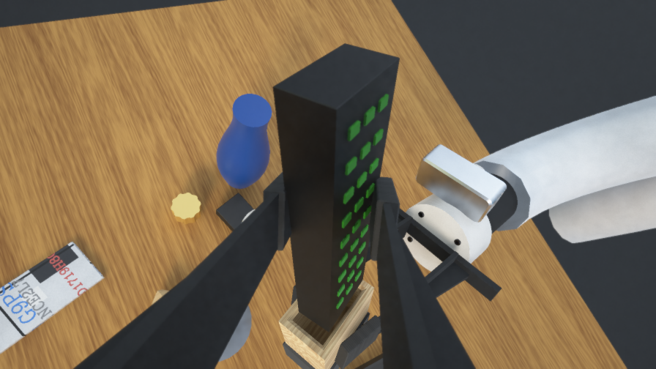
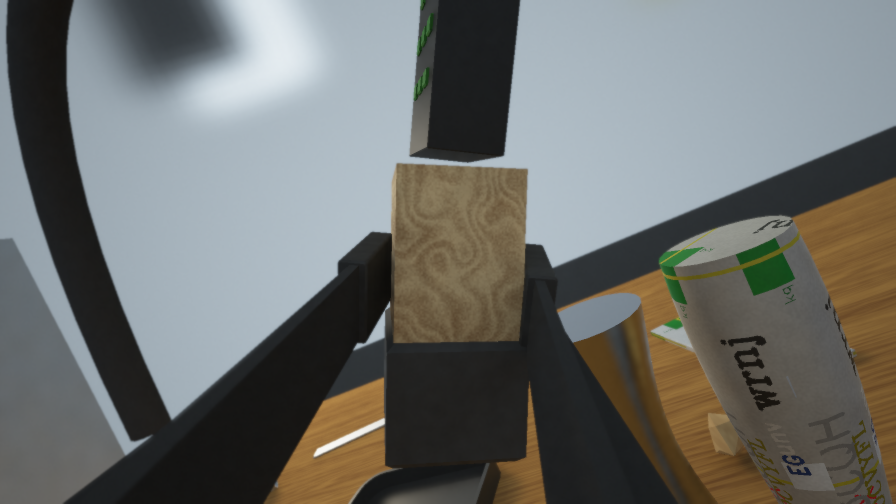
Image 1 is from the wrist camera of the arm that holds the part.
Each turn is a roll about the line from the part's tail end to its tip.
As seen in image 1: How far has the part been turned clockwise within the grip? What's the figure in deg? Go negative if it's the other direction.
26
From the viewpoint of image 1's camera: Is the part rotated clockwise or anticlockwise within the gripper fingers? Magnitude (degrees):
clockwise, 26 degrees
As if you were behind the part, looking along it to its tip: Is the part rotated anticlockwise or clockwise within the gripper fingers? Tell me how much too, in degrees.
clockwise, 26 degrees
